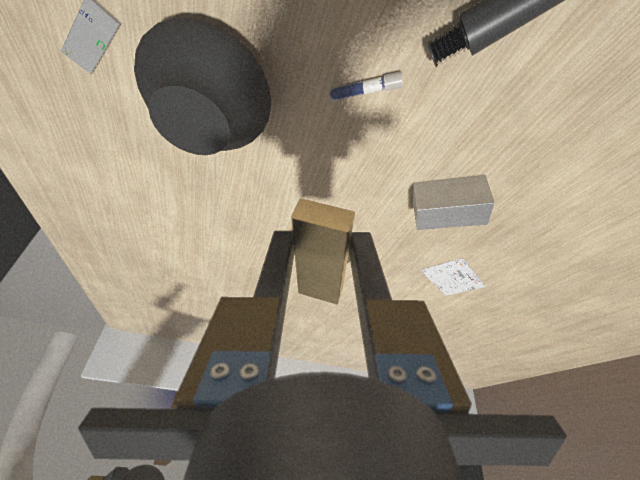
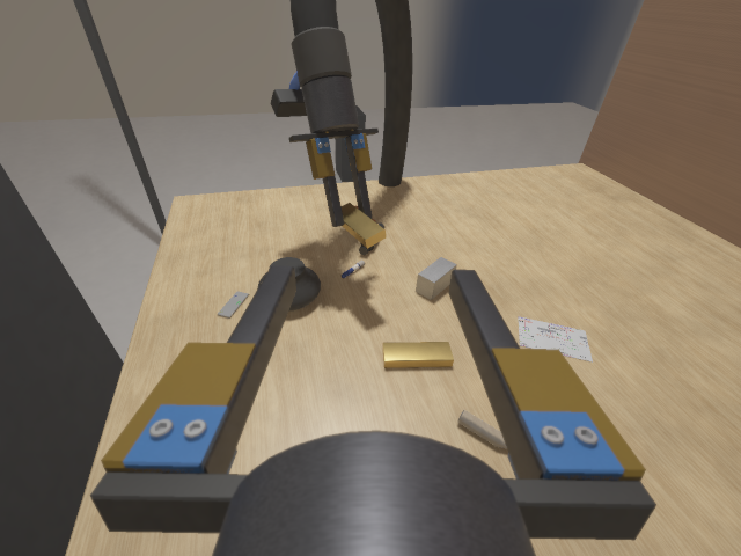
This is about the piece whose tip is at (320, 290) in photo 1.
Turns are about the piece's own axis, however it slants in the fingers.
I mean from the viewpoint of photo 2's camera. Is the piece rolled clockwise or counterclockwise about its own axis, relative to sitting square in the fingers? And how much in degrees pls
Counterclockwise, 17 degrees
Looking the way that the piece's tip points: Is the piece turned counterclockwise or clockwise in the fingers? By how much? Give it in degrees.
Clockwise, 17 degrees
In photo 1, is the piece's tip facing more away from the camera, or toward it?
Away
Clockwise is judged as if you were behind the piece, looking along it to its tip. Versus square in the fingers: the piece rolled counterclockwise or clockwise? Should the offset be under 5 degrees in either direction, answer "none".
Clockwise
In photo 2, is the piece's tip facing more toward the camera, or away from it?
Toward
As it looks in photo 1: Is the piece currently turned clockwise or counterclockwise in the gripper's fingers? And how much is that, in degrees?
Clockwise, 17 degrees
